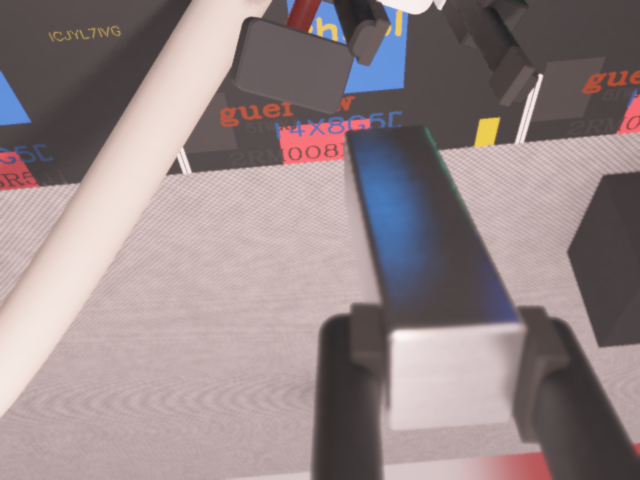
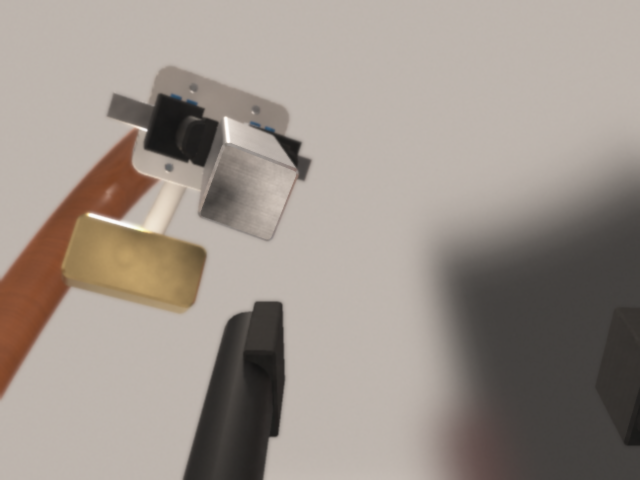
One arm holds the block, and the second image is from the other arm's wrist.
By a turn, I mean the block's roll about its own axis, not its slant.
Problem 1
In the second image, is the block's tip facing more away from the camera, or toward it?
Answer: toward
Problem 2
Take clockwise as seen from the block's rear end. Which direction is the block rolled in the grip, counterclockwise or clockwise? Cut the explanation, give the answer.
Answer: counterclockwise
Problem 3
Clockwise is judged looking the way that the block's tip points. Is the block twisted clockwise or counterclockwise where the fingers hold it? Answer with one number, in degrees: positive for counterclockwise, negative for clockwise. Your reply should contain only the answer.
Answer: 2
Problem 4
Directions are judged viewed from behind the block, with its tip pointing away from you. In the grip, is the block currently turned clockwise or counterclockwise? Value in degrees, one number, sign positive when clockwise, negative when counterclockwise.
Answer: -2
